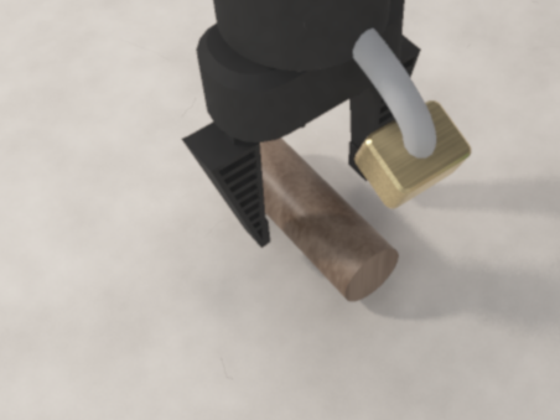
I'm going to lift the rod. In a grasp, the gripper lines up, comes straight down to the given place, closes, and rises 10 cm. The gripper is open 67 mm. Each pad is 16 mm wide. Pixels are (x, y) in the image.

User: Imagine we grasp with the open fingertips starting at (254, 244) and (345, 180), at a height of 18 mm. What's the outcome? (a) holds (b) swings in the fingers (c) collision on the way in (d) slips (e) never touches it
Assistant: a
